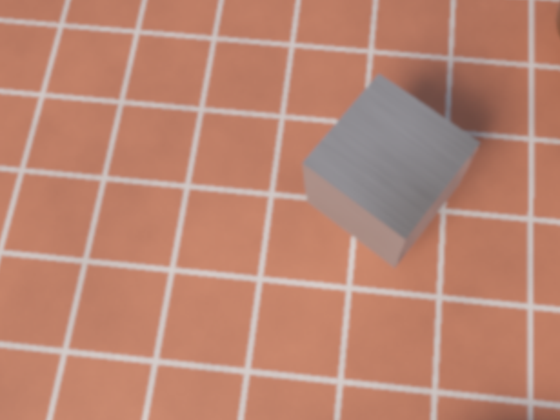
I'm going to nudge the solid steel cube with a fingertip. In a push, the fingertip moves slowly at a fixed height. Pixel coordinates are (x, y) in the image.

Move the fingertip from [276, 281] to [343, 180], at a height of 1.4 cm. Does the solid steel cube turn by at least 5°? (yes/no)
yes
